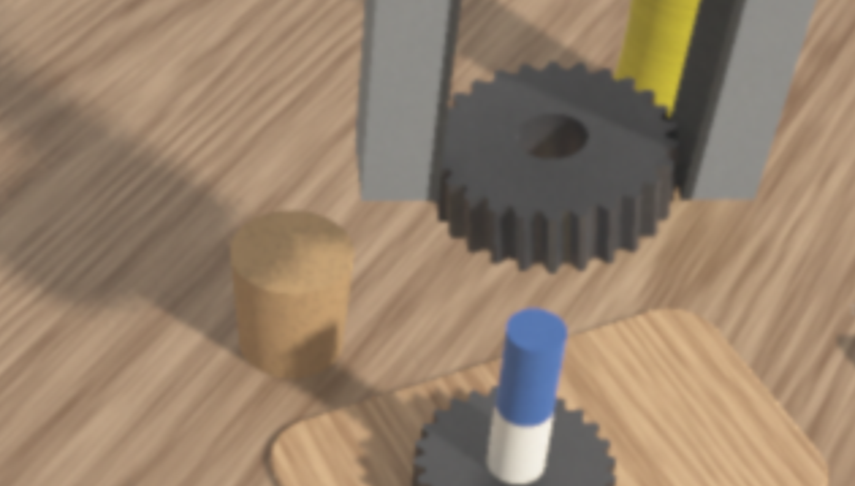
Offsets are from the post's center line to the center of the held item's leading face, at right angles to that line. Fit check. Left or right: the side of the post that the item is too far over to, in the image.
Left
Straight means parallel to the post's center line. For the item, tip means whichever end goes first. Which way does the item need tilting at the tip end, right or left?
Left
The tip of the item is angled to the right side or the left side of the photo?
It is angled to the right side.
